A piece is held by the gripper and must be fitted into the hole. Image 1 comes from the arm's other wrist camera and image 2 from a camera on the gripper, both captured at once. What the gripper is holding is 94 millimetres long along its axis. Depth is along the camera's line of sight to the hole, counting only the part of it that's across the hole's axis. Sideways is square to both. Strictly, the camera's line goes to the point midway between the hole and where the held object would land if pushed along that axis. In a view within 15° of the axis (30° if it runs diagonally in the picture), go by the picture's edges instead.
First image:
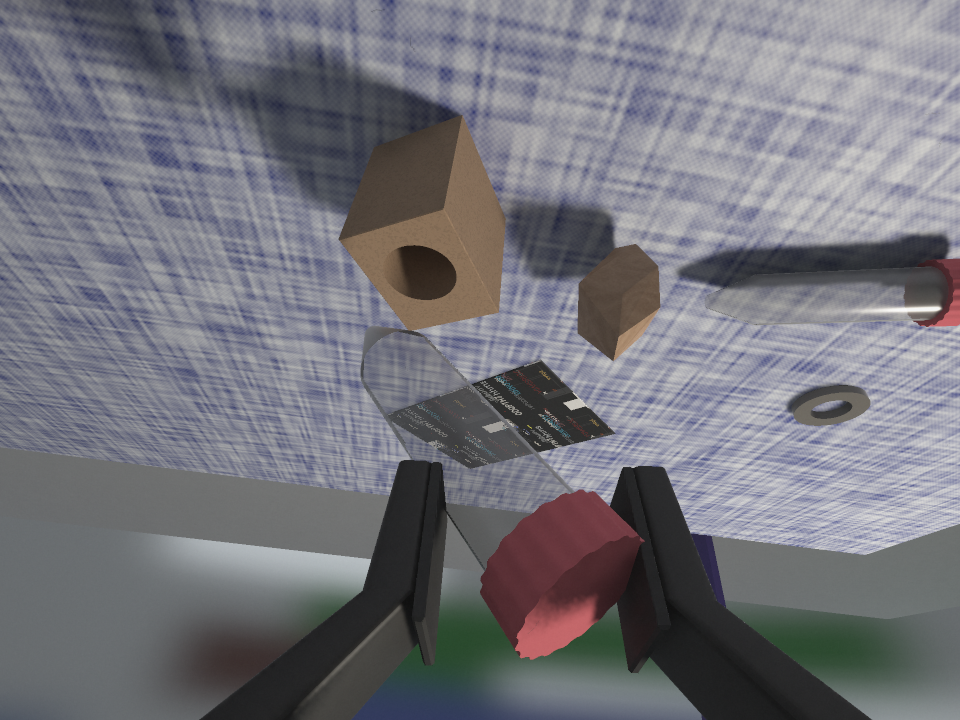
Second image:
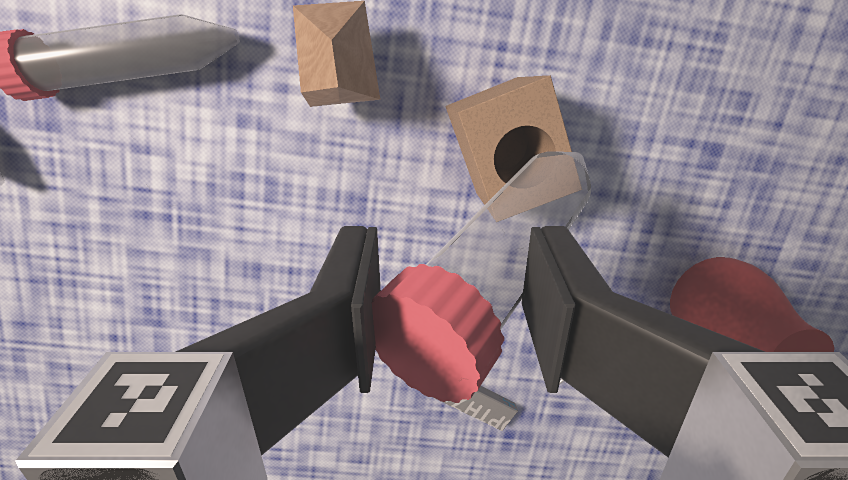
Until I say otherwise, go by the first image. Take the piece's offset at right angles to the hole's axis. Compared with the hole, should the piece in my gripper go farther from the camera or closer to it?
It should go closer to the camera.
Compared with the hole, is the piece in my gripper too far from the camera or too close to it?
It's too far from the camera.
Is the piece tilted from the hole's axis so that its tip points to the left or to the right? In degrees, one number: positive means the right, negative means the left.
-28
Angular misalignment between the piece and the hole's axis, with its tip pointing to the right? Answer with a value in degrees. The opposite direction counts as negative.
-28
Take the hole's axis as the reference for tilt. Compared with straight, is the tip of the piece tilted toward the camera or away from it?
The tip is tilted 29° away from the camera.
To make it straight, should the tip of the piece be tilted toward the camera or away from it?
The tip should be tilted 29° toward the camera.
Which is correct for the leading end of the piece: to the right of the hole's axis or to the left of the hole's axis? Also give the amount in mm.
9.4 mm left
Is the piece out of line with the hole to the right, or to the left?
left
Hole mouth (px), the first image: (419, 274)
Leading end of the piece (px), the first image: (373, 333)
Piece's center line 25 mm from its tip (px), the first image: (407, 377)
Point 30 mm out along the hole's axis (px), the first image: (403, 348)
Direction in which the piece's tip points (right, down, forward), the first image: [-0.52, -0.49, 0.70]
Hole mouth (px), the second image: (524, 157)
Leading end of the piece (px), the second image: (575, 159)
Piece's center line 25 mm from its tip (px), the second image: (547, 193)
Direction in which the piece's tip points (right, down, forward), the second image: [0.54, -0.51, 0.67]
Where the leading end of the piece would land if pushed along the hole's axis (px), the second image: (553, 150)
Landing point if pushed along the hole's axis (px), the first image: (388, 279)
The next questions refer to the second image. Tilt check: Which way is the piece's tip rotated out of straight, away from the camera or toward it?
The tip is rotated 28° away from the camera.
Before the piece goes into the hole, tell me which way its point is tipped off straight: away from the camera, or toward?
Away
